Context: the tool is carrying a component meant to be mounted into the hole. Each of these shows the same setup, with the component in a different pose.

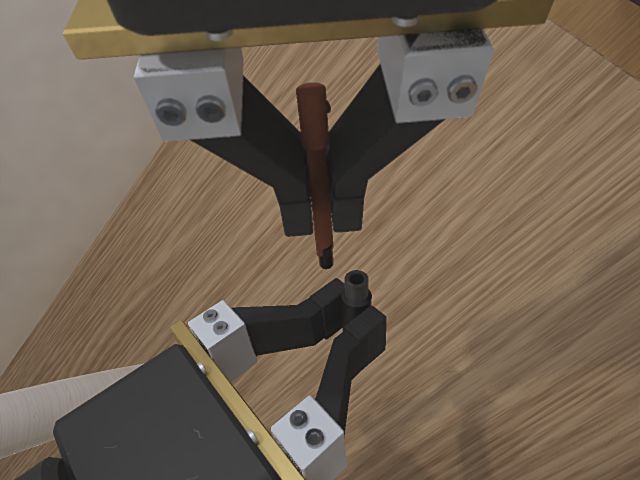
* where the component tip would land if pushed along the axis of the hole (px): (327, 285)

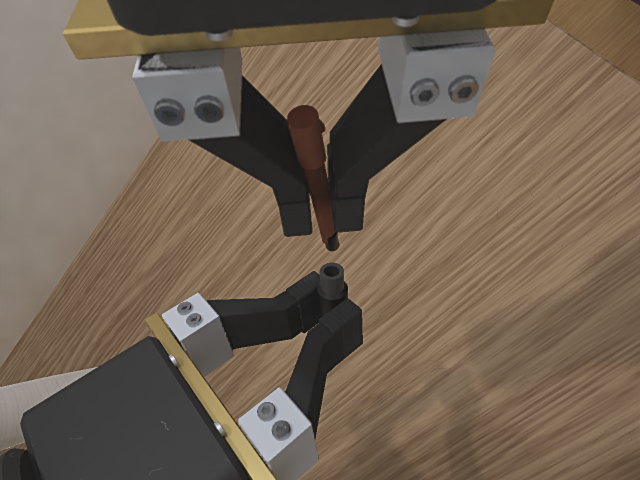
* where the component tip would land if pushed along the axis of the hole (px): (333, 262)

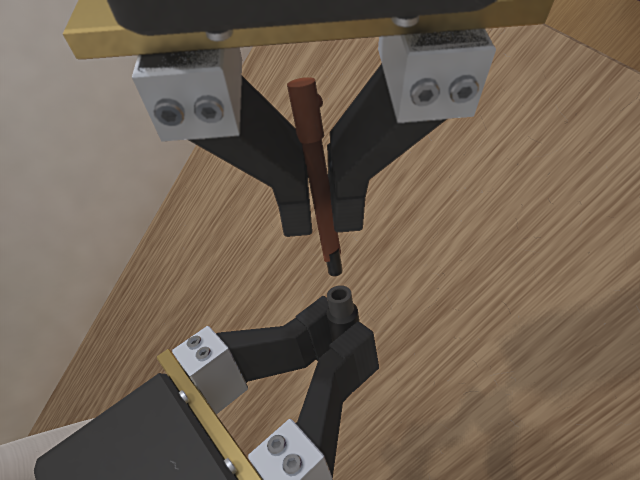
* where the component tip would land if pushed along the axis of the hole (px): (339, 294)

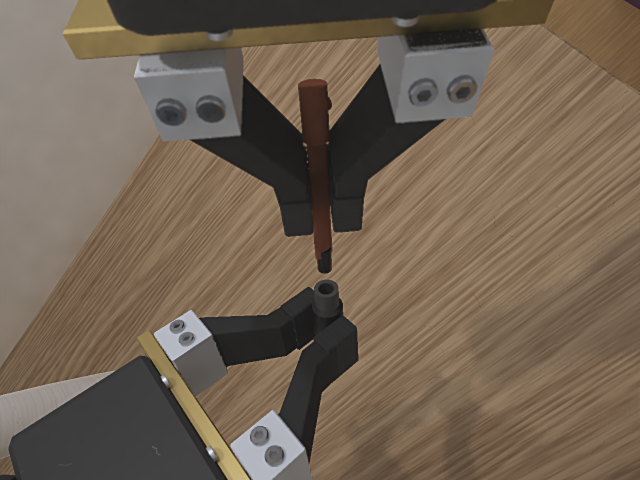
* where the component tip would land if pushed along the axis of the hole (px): (326, 288)

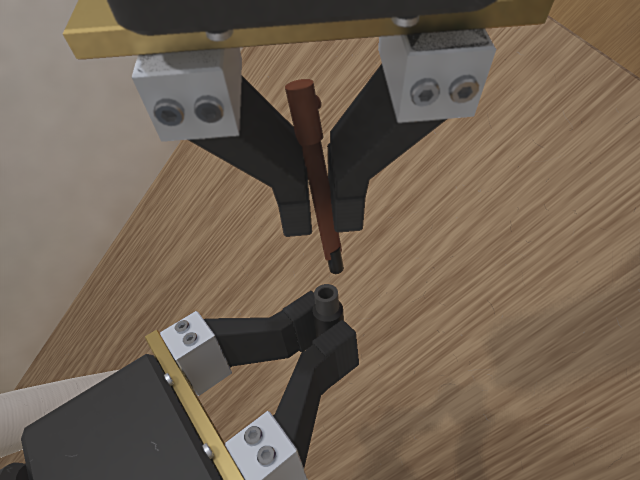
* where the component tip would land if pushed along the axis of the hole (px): (338, 294)

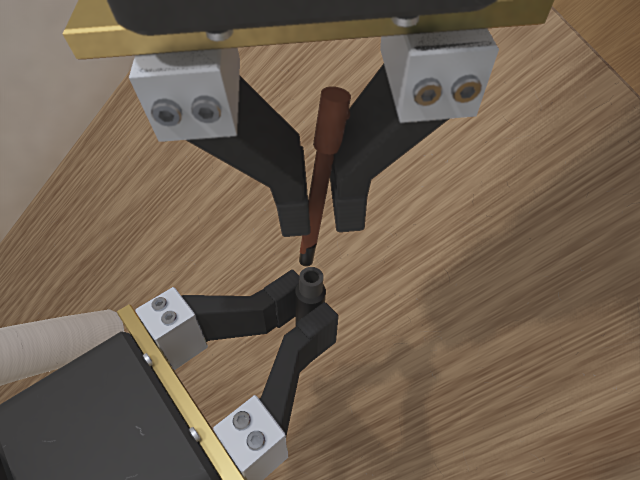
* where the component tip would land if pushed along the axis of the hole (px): (305, 275)

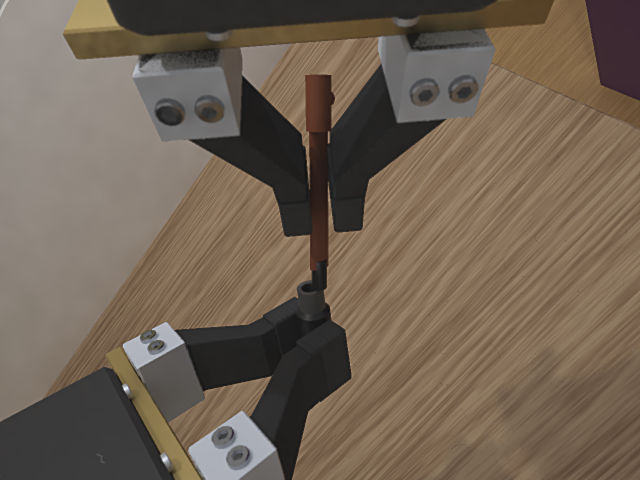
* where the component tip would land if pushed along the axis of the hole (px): (319, 291)

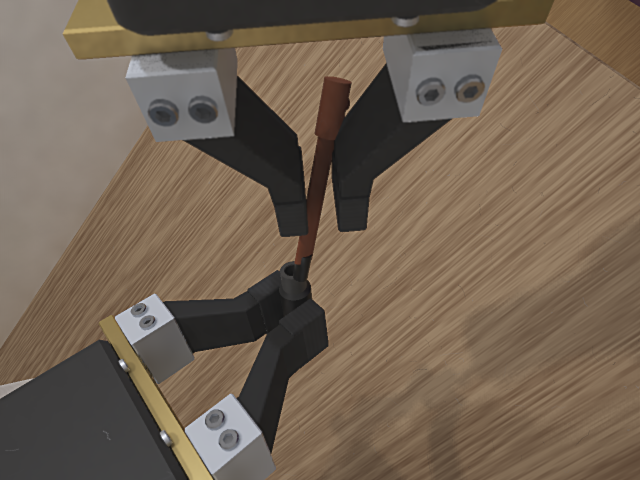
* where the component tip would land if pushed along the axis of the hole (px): (300, 281)
